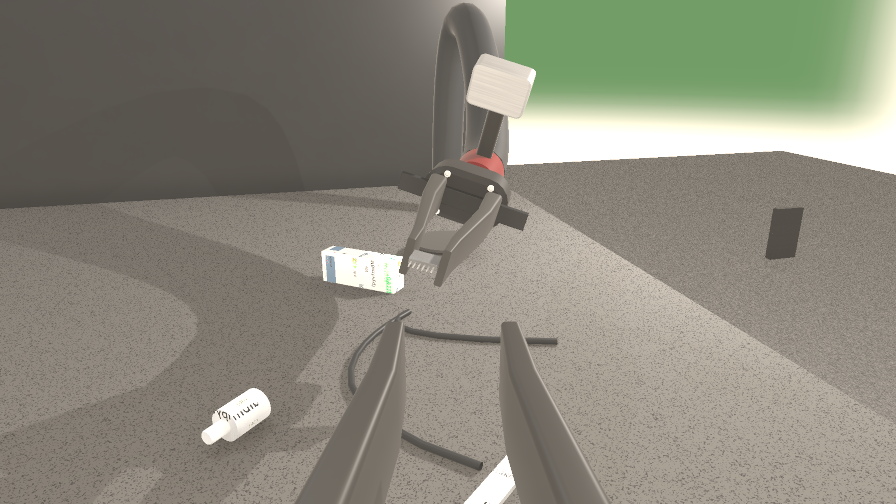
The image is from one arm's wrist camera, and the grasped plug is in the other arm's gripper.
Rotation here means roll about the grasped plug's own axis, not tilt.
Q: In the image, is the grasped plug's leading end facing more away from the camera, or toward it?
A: toward
